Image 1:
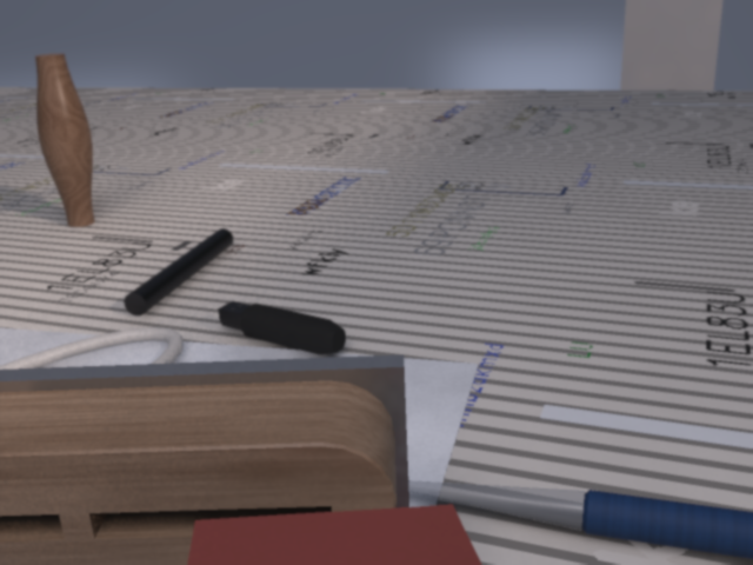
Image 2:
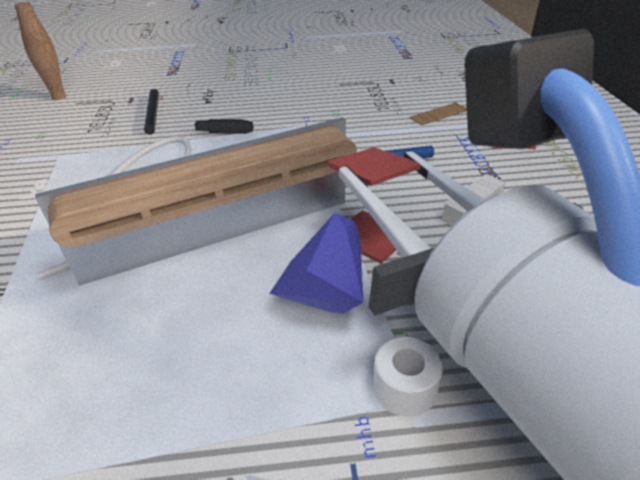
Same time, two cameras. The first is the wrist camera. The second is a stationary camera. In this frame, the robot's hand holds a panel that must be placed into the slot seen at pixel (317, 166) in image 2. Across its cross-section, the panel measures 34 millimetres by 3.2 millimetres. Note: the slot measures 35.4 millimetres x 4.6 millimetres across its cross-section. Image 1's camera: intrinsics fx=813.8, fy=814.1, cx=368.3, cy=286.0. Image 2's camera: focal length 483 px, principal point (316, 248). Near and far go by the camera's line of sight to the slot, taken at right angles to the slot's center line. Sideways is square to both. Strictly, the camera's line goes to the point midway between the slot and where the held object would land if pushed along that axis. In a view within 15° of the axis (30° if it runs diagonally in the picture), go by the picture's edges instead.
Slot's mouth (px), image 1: (211, 522)
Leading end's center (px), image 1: (326, 522)
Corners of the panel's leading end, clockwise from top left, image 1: (195, 519), (452, 503), (452, 525), (196, 542)
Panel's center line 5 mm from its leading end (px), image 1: (329, 541)
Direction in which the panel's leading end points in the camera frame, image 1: [-0.12, -0.19, 0.97]
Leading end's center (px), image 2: (351, 156)
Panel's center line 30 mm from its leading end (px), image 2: (384, 170)
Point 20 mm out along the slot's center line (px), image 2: (332, 182)
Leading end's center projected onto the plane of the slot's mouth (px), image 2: (344, 149)
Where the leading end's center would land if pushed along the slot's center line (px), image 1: (330, 484)
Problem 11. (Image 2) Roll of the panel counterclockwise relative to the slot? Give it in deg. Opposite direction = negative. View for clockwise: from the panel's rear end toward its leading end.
-3
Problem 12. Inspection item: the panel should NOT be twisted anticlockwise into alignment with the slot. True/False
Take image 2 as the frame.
False
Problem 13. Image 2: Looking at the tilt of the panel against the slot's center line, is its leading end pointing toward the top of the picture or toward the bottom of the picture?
Down
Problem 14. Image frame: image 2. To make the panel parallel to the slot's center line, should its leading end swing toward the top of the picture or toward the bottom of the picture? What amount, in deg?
Up, 13°
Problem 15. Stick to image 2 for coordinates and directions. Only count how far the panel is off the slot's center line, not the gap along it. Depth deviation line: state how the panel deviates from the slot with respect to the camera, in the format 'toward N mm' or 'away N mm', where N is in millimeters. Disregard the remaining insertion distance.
away 6.0 mm
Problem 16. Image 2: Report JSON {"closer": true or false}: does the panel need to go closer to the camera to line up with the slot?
{"closer": true}
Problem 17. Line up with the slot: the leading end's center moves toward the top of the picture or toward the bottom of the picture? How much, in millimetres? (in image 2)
Down, 17.8 mm
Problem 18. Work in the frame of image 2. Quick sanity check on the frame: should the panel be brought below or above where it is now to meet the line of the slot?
Below
